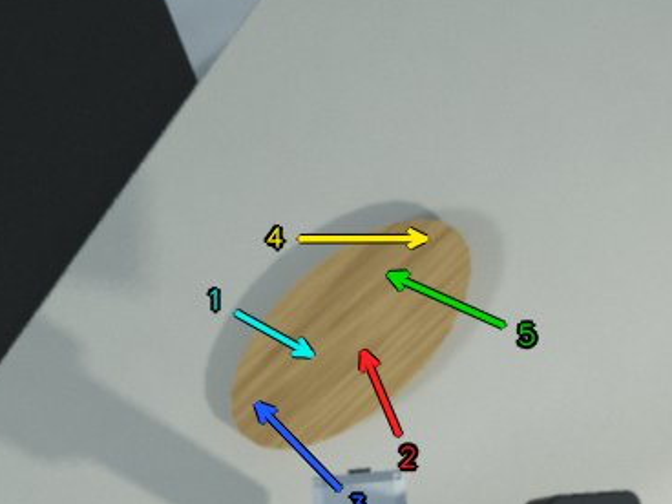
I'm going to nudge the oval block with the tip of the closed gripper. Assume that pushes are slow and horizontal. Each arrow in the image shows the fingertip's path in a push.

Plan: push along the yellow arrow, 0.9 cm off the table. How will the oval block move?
It slides, and turns clockwise by about 20° (seen from above).
